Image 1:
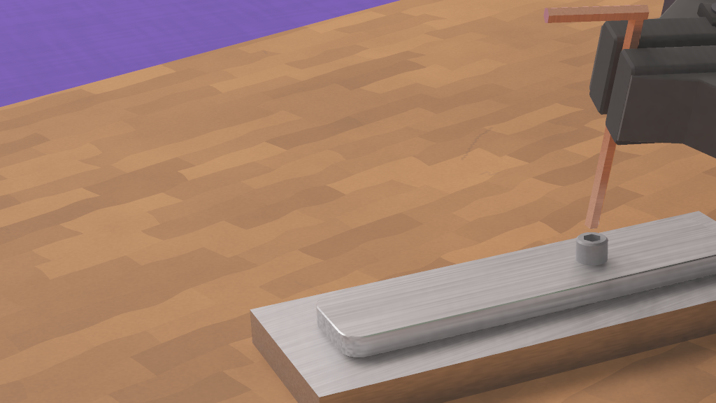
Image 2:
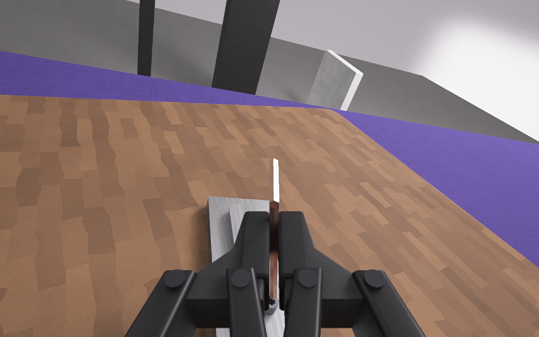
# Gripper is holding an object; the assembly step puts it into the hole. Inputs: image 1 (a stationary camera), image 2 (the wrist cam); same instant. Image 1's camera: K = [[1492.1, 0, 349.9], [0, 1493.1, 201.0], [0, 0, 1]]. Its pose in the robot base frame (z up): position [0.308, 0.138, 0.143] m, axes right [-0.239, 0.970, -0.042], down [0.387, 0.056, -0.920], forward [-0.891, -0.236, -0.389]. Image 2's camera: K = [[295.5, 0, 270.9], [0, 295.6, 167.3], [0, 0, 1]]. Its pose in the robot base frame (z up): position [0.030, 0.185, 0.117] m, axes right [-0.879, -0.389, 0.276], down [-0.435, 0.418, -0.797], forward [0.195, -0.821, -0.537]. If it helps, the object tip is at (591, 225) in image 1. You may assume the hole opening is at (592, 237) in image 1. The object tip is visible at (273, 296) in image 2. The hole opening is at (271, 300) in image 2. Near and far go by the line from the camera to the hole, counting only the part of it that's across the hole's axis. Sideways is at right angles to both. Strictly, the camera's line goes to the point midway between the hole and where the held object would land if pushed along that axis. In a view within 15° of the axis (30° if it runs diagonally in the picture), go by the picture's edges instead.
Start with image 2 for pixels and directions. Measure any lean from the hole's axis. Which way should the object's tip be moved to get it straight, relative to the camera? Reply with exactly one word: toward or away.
toward
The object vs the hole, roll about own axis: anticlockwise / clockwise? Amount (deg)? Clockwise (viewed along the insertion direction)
Hard to tell from this view: somewhere between 35° clockwise and 6° clockwise. A closer look or another angle would help.
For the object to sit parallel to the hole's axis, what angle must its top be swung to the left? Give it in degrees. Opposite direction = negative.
-13
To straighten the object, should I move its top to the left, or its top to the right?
Top to the right
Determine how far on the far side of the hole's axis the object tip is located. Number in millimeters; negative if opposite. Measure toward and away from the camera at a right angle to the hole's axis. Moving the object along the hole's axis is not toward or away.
+0.1
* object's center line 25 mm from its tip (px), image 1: (613, 123)
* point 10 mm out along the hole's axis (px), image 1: (593, 192)
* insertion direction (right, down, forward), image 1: [0.04, 0.92, 0.39]
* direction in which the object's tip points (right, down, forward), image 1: [-0.07, 0.79, 0.61]
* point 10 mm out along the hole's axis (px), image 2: (278, 285)
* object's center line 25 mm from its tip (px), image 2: (273, 255)
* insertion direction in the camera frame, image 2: [-0.28, 0.80, 0.54]
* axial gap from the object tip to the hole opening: 2.8 mm
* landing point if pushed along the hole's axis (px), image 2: (271, 300)
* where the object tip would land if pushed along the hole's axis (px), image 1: (591, 237)
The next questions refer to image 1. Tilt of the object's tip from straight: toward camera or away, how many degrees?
Away, 14°
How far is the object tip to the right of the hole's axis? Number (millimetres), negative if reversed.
-0.1
